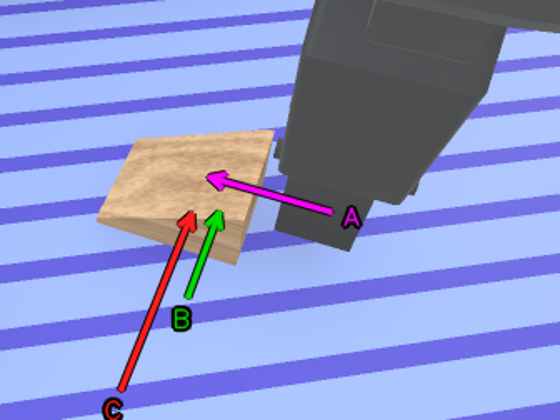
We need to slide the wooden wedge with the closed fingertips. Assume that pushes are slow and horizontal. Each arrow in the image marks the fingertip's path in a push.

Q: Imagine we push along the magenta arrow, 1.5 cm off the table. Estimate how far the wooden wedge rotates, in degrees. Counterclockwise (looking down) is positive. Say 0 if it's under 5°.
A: 0
